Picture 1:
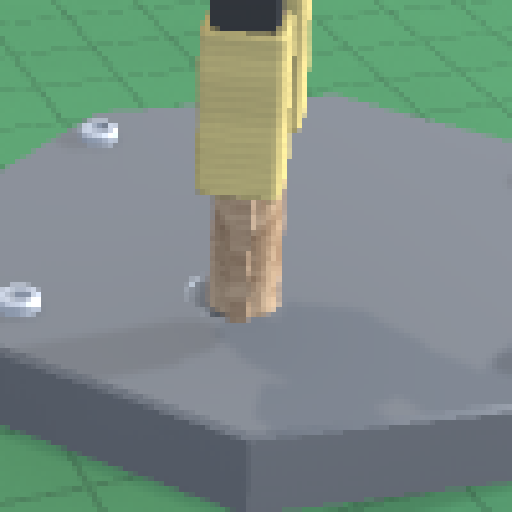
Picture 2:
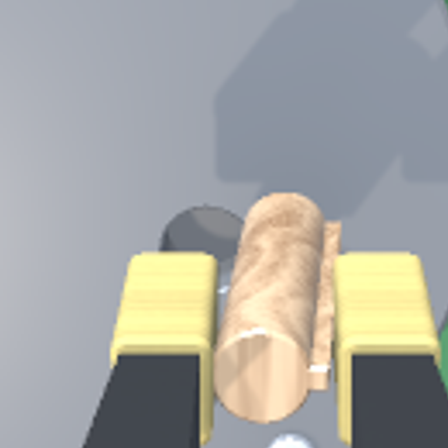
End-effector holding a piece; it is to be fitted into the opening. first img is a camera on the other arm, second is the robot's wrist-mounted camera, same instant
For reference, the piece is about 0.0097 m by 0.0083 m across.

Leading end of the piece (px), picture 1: (243, 303)
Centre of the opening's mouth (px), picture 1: (225, 291)
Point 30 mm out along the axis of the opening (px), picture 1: (234, 62)
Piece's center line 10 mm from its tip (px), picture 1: (247, 224)
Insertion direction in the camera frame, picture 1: [-0.05, 0.94, 0.34]
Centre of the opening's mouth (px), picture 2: (206, 250)
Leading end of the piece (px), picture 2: (285, 231)
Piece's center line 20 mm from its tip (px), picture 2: (272, 307)
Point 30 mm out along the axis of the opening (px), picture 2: (194, 372)
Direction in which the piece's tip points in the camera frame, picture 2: [0.06, -0.33, 0.94]
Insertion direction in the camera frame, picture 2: [0.00, -0.33, 0.95]
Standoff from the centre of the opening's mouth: 3.1 mm
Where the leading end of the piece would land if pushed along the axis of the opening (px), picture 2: (285, 220)
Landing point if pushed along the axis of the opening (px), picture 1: (242, 327)

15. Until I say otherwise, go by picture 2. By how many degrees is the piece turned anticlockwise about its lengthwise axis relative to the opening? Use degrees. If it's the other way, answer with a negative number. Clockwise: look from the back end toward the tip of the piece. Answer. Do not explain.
-0.3

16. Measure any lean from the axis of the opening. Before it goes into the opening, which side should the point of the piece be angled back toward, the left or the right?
It should be angled back toward the left.

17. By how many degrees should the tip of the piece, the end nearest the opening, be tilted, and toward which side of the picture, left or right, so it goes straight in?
3.5° to the left

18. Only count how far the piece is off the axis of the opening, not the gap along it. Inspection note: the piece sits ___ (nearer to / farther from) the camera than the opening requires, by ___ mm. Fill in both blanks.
Nearer to, 3.6 mm

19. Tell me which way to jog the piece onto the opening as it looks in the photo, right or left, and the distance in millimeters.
Left, 7.8 millimeters

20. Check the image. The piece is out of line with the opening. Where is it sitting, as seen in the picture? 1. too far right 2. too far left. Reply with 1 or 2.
1
